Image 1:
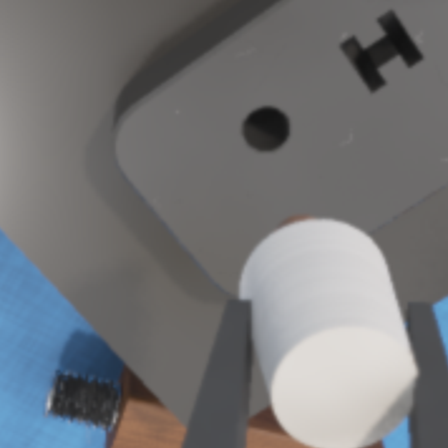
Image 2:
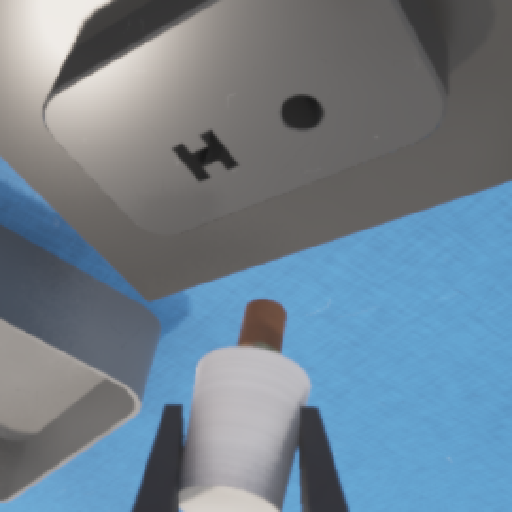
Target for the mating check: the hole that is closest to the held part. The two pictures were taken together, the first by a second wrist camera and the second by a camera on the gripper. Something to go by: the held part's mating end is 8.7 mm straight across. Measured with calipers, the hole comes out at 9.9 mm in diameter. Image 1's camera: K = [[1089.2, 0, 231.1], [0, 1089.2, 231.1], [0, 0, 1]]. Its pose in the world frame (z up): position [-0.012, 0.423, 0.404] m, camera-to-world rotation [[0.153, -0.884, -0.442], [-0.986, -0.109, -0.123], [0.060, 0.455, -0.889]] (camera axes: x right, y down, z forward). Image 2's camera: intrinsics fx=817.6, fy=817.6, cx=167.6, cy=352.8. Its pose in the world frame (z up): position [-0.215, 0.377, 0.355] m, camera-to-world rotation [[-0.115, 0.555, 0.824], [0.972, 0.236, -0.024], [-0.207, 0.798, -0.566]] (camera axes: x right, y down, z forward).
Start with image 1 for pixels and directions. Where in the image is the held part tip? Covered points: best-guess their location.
[299, 238]
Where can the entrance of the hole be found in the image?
[266, 130]
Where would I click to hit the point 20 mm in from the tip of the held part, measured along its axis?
[317, 299]
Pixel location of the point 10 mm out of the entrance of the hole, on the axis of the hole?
[270, 148]
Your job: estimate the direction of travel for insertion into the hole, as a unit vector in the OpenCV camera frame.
[-0.06, -0.45, 0.89]
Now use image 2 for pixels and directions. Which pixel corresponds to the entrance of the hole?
[301, 113]
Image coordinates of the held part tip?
[266, 311]
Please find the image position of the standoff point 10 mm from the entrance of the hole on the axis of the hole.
[296, 141]
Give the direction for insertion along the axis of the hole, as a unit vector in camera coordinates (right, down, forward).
[0.21, -0.80, 0.57]
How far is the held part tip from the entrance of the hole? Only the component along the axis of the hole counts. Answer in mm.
56.9 mm
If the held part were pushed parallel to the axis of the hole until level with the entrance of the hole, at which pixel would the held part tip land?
[299, 128]
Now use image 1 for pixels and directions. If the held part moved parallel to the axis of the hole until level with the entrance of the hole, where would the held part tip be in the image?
[267, 110]
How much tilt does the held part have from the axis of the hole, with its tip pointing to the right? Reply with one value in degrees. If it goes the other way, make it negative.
-1
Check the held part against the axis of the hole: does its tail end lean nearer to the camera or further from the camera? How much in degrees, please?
2° nearer
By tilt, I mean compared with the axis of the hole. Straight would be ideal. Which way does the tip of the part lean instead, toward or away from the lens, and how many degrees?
Away from the lens, 2°
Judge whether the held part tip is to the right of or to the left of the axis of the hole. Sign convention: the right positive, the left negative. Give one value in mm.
+1.2
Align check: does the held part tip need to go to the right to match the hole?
no
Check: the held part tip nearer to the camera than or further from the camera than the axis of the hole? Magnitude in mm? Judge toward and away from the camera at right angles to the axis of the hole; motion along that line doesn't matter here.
4.1 mm nearer
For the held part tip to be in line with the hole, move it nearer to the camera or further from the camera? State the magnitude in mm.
4.1 mm further
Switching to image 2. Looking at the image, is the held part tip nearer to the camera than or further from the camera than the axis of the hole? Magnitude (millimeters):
4.3 mm further
